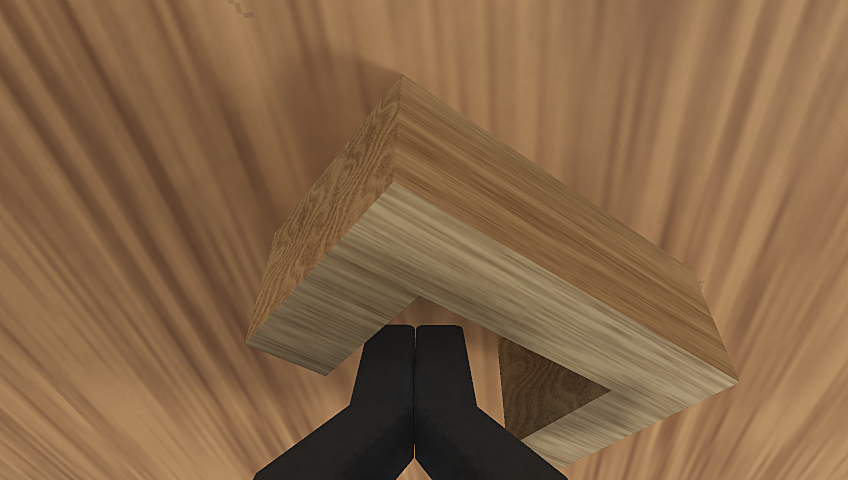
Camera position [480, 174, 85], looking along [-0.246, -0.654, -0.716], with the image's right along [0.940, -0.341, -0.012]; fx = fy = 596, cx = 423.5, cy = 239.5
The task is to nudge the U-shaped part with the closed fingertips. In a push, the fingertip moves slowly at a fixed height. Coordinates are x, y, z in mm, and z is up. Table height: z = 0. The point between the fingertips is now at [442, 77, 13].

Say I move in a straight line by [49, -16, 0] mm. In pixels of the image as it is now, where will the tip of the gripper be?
[663, 355]

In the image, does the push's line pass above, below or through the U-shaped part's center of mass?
Below it

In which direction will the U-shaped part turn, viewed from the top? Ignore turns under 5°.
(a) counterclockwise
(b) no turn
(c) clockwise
a

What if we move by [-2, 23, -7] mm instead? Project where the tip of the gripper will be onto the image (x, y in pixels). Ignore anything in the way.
[366, 265]
